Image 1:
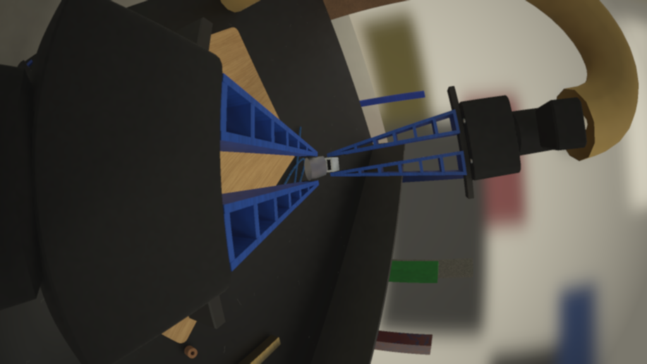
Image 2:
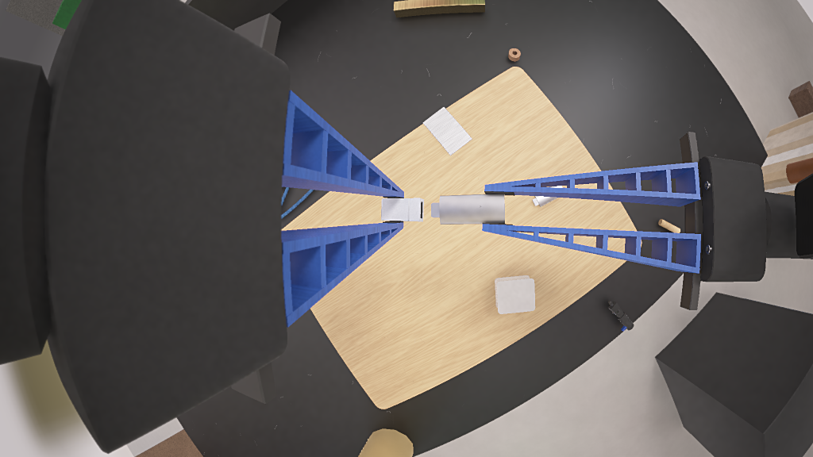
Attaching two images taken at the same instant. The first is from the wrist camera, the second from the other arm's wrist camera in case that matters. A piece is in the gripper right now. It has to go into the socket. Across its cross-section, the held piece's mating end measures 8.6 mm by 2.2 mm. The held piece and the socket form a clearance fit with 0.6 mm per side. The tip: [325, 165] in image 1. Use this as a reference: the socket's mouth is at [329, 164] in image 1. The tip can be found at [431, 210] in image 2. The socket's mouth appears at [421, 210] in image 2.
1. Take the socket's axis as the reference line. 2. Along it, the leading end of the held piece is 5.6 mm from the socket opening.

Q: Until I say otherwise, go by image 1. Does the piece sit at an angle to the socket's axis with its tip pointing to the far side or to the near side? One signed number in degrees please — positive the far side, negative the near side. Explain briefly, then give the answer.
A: If it were straight, the piece would be seen about 16° from end-on
It's seen about 18° from end-on
Its rear end leans 18 - 16 = 2° to the far side, so its tip points to the near side
Answer: -2
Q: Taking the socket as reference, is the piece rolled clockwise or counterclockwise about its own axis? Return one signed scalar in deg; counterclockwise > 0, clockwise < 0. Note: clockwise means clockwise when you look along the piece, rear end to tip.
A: 2
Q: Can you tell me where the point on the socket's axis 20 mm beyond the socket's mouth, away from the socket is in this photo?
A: [322, 165]
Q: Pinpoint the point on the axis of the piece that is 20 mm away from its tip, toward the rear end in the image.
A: [318, 166]
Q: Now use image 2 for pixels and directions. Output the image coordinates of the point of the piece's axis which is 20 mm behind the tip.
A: [465, 209]
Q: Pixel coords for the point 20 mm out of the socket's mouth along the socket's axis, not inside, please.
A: [455, 210]
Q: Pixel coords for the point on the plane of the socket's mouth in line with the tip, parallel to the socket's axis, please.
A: [422, 210]
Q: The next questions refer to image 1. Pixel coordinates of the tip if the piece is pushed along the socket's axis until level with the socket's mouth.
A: [327, 165]
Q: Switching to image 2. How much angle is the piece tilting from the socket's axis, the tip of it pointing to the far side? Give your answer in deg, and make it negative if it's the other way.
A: -2
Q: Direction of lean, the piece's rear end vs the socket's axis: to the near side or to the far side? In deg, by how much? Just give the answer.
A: Far side, 2°
